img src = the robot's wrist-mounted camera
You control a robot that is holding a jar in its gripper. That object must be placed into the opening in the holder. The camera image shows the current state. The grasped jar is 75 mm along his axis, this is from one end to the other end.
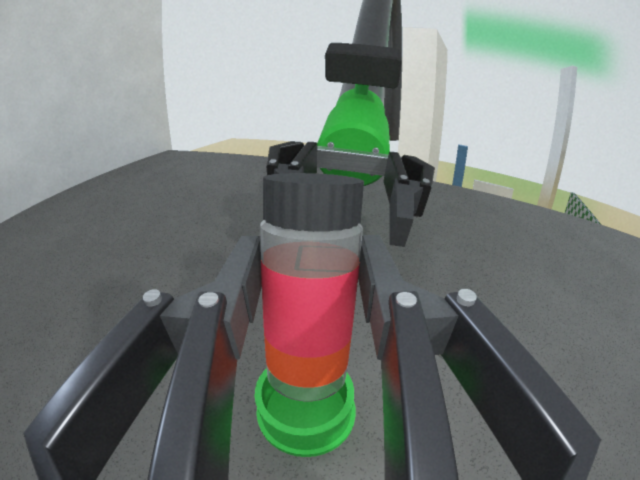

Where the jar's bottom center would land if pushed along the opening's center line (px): (306, 381)
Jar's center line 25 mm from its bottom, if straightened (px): (303, 334)
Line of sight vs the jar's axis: 46 degrees
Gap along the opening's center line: 4.0 mm
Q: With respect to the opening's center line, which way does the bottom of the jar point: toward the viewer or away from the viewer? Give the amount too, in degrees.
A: Toward, 11 degrees
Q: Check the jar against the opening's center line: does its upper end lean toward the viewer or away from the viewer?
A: Away
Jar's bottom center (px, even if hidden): (306, 375)
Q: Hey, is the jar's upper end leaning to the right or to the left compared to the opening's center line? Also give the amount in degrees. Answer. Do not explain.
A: Right, 4 degrees
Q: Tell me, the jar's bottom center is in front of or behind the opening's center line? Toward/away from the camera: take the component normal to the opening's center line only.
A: Behind
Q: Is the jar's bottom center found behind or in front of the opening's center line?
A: Behind
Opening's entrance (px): (304, 390)
